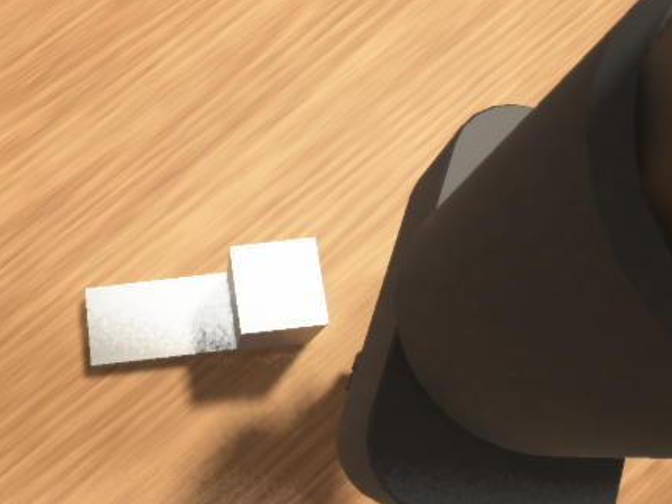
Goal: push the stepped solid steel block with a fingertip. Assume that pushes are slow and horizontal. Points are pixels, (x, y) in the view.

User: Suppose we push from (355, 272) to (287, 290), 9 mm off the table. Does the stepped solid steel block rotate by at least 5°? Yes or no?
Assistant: No
